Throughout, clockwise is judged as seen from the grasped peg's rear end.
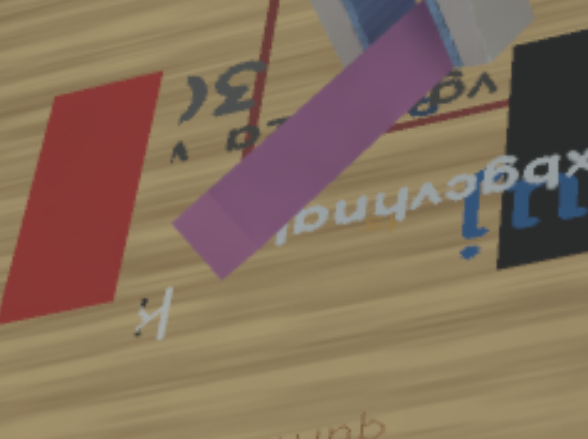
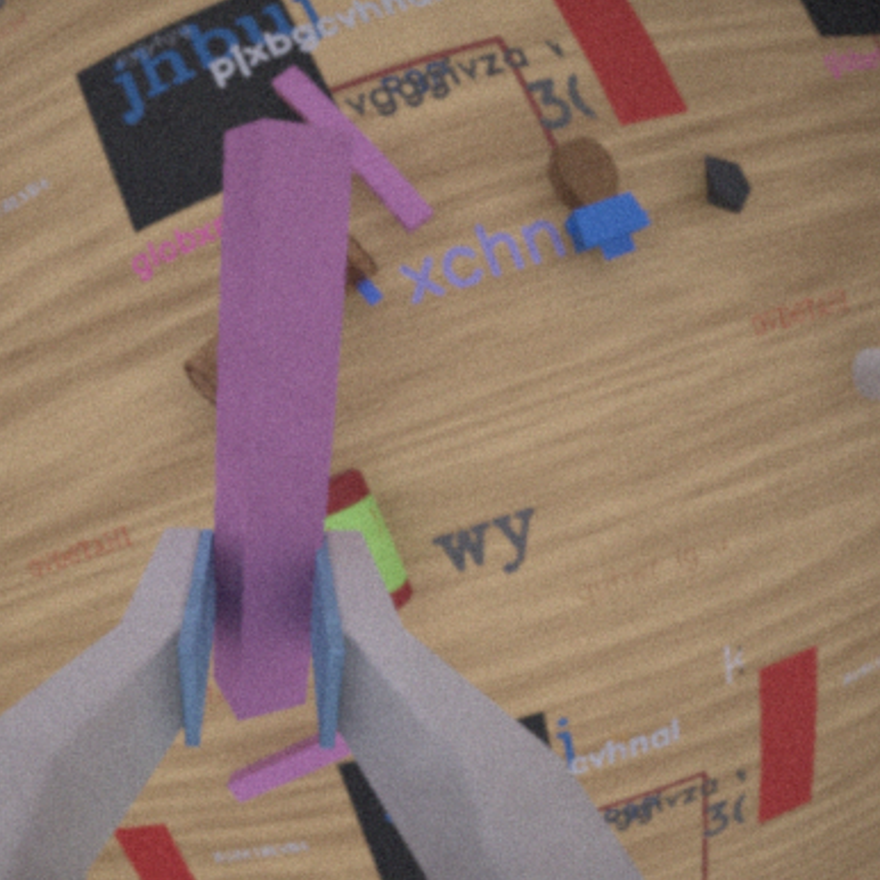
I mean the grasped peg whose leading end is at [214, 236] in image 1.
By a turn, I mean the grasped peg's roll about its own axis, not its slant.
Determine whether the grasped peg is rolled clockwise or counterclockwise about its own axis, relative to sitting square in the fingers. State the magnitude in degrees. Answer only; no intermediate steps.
clockwise, 24 degrees
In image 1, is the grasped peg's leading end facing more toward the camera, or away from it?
toward
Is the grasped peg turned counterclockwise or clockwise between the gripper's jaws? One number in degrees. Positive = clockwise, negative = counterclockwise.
24
